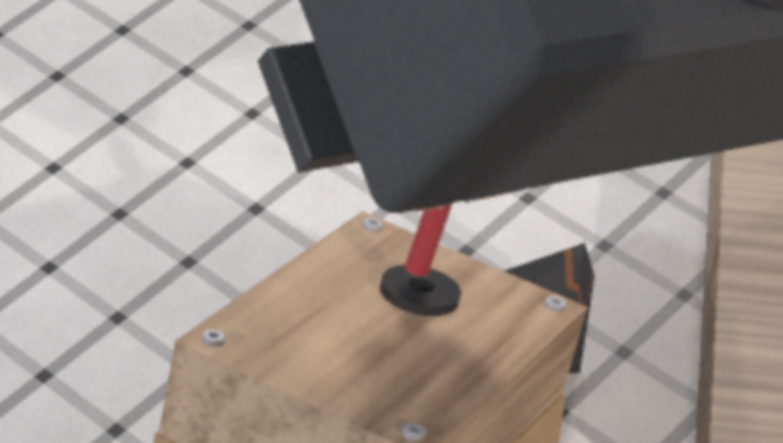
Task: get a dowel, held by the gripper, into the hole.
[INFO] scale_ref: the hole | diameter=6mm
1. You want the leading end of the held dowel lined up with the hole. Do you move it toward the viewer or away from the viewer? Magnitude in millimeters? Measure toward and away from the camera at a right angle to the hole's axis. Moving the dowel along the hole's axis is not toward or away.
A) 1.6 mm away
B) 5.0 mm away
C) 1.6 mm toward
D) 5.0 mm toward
A
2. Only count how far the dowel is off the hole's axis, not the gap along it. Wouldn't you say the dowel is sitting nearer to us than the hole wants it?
Yes
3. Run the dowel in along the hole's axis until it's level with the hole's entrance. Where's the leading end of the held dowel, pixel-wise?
(412, 286)
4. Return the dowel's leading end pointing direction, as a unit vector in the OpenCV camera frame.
[-0.22, 0.70, 0.68]
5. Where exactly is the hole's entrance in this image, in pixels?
(421, 285)
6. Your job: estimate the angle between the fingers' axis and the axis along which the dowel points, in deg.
25
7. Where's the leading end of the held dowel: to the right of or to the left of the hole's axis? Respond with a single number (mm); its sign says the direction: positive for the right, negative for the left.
-1.8
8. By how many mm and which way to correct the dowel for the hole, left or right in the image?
1.8 mm right
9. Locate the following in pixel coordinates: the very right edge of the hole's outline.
(435, 288)
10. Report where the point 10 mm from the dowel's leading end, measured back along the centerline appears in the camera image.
(429, 232)
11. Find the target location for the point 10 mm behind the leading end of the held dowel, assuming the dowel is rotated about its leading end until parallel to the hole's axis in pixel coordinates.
(427, 226)
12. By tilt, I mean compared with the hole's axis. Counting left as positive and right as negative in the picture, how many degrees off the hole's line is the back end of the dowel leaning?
-4°
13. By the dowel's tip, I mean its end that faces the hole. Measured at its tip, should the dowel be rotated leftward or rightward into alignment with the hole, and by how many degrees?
Rightward, 4°
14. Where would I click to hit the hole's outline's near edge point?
(420, 291)
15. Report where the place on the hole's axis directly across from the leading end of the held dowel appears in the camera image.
(426, 265)
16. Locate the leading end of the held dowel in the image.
(417, 267)
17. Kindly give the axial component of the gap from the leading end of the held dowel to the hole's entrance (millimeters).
4.8
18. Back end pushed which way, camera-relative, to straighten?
Away from the camera.
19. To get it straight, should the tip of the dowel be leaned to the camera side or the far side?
Lean it 12° to the camera side.
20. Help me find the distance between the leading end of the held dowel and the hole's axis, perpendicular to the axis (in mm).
2.4
